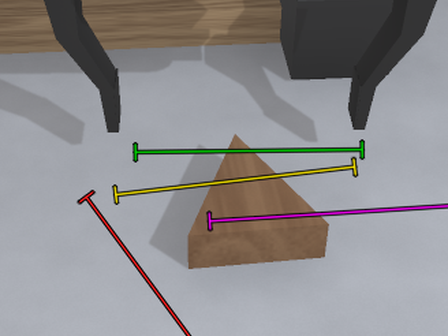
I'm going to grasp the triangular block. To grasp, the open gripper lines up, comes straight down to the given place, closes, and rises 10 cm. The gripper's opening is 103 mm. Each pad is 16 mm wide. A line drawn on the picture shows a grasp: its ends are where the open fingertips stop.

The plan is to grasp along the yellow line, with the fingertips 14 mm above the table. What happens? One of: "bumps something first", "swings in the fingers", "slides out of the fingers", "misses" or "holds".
holds
